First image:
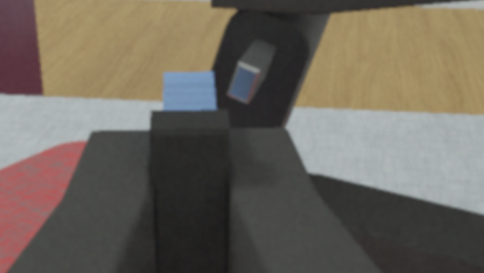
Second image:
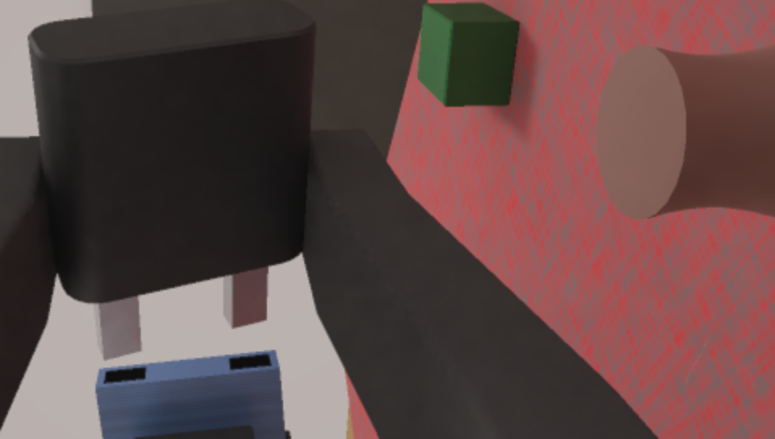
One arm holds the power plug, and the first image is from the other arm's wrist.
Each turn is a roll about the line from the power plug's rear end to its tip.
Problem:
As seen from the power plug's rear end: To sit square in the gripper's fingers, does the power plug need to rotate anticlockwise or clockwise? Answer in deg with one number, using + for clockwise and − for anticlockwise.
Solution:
+18

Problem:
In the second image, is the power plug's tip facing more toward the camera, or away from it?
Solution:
Away
